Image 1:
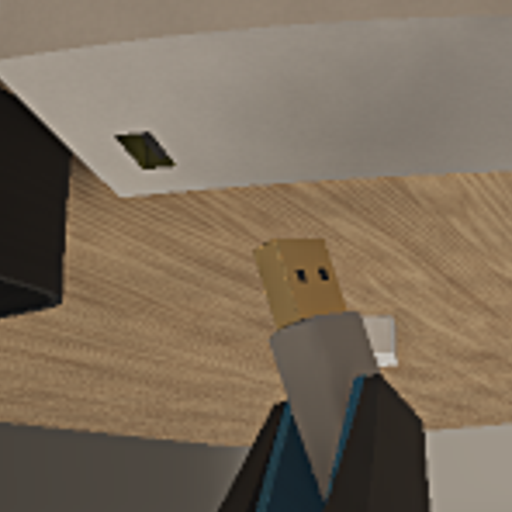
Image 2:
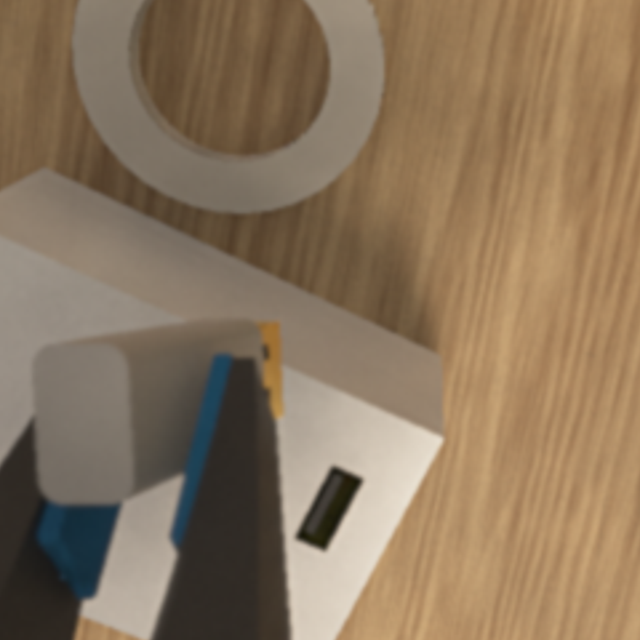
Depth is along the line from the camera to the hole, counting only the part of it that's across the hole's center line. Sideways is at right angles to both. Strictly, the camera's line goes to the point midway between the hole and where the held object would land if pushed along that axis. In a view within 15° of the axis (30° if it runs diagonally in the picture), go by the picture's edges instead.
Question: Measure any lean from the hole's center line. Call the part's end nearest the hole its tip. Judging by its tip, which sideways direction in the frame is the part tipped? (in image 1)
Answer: Left

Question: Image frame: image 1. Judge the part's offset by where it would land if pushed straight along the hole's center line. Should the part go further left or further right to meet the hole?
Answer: left

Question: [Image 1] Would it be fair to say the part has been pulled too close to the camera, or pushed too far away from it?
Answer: pushed

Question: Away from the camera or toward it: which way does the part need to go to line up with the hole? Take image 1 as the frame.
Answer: toward
